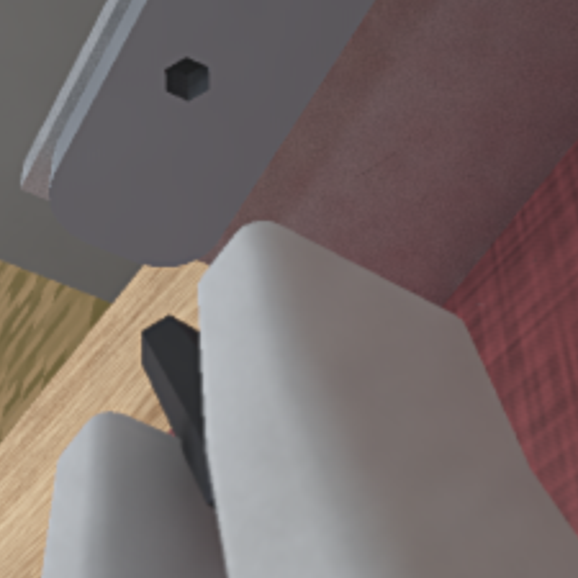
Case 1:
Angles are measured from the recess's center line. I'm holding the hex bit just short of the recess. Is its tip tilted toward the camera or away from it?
Away from the camera.

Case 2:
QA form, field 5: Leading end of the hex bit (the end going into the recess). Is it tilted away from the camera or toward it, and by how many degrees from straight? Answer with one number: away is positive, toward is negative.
32°

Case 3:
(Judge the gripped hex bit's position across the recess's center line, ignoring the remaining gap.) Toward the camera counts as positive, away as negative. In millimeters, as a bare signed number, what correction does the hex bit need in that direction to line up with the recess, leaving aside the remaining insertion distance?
-2.2

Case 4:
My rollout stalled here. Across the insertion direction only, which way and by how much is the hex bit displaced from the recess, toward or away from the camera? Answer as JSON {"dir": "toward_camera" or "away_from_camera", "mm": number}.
{"dir": "toward_camera", "mm": 2.2}

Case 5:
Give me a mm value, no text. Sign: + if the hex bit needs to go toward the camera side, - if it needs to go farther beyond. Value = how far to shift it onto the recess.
-2.2

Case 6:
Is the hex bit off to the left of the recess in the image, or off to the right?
It's off to the left.

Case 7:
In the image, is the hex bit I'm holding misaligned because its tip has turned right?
No
